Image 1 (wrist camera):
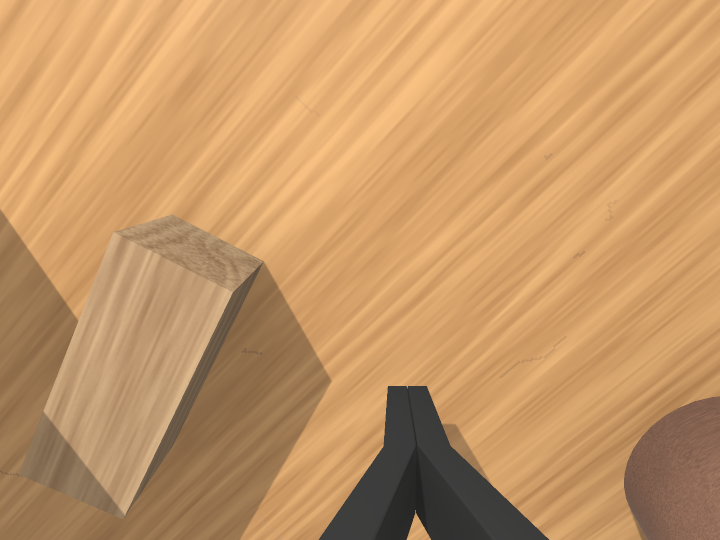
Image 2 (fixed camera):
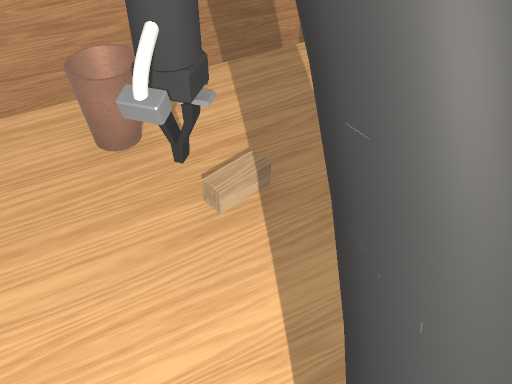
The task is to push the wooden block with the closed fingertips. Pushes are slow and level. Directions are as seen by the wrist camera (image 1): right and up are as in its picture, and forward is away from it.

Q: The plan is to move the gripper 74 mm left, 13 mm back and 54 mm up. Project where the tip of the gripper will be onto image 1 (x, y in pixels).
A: (124, 220)

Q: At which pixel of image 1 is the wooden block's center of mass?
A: (148, 361)

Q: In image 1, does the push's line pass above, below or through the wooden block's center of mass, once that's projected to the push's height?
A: Above it

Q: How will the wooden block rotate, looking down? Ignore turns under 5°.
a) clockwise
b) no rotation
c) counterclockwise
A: c
